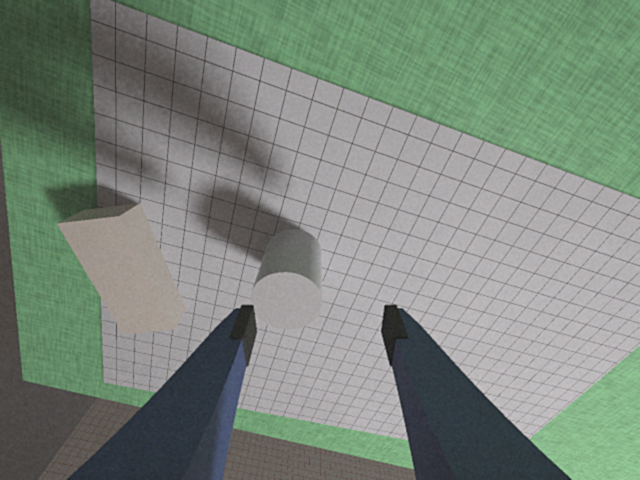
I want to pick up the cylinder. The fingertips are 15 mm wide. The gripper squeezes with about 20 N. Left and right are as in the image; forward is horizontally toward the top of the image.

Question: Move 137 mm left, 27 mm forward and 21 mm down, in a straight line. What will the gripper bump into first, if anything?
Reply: Nothing

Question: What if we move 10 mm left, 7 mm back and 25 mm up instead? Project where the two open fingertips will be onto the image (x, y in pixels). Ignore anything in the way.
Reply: (222, 373) and (369, 373)

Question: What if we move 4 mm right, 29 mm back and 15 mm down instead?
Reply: (273, 338) and (379, 338)
